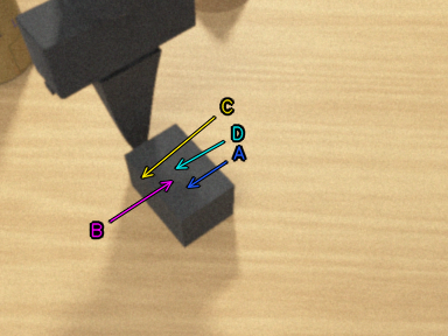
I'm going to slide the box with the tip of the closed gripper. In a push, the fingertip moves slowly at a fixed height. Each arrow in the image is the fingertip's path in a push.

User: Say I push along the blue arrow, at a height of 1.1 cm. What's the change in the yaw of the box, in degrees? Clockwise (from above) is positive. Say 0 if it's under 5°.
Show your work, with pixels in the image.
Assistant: The push goes from (226, 162) to (188, 187).
In the image, it goes mostly left.
The center of mass is at (180, 185). Projected to the push's height, it's at (181, 192).
The push's line passes through the center of mass.
Pushing left, through the center of mass, slides it with almost no turn.
Answer: 0
